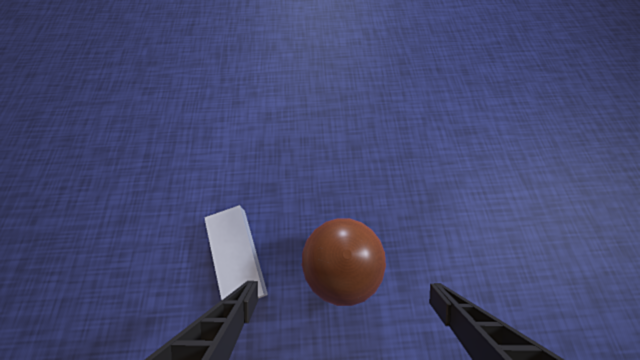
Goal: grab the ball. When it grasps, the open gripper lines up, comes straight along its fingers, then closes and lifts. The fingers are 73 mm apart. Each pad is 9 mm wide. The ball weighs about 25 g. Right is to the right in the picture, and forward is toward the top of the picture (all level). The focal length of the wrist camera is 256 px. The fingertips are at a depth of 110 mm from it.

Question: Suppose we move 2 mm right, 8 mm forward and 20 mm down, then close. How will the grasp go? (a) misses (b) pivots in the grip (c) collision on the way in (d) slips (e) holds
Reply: e

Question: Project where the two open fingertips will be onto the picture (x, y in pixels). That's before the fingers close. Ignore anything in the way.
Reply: [272, 274] and [415, 276]

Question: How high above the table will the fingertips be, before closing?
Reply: 22 mm

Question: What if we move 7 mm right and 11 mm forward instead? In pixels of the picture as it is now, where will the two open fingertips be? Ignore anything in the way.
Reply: [276, 263] and [440, 266]
